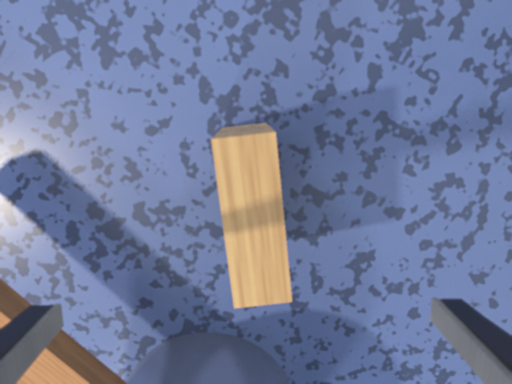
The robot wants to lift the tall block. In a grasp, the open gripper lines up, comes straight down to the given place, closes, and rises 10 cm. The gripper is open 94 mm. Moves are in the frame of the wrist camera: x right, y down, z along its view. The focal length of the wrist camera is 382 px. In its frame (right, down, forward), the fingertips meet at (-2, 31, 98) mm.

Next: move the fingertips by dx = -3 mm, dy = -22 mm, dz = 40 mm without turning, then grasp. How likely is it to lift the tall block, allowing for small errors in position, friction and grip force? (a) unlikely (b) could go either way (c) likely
b
